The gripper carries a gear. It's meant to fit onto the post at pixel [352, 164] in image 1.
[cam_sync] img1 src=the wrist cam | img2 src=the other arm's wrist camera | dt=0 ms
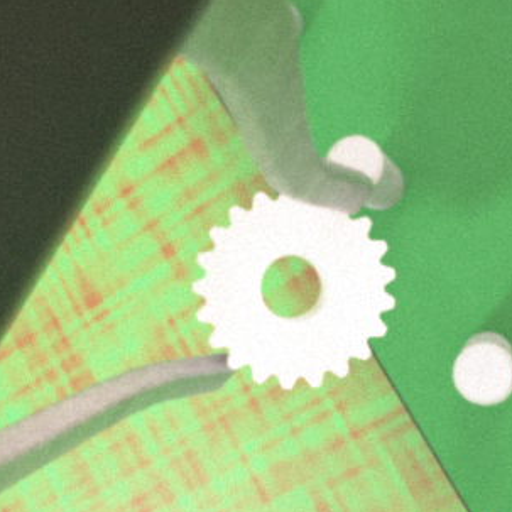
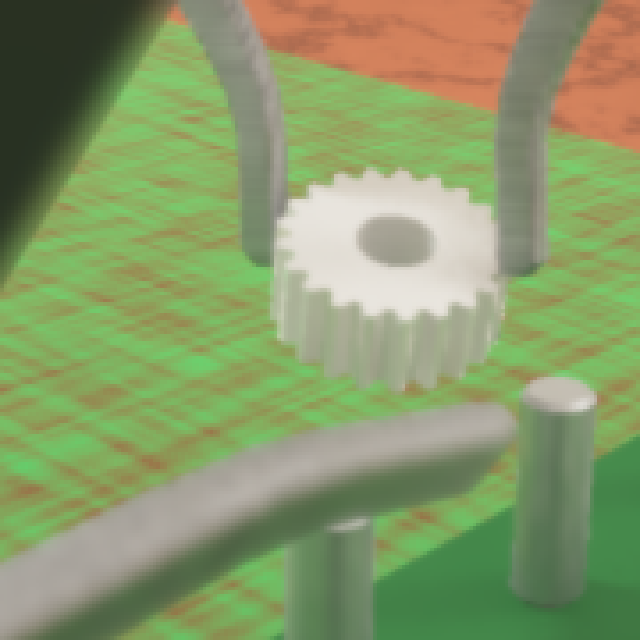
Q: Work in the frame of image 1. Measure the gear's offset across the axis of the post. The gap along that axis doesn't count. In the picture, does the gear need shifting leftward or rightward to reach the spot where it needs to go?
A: It needs shifting rightward.

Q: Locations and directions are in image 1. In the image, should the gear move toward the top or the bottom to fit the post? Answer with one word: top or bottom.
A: top

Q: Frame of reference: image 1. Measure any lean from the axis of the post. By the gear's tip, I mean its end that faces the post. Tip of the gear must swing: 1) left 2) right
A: 2

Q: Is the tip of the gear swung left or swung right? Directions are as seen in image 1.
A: It's swung left.

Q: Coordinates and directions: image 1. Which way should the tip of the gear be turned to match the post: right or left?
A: Right
